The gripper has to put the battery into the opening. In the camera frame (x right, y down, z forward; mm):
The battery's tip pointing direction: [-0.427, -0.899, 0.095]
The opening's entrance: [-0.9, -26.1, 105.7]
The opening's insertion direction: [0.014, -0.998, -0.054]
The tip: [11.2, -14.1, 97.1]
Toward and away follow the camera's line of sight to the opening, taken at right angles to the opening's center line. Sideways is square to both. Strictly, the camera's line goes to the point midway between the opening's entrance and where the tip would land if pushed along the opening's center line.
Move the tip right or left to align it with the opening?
left
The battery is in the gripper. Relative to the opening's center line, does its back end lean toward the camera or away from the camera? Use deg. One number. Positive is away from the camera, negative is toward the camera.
-8
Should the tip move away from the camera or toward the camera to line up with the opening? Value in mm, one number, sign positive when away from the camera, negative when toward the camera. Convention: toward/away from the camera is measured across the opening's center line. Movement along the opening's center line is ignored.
9
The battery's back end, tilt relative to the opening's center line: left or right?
right
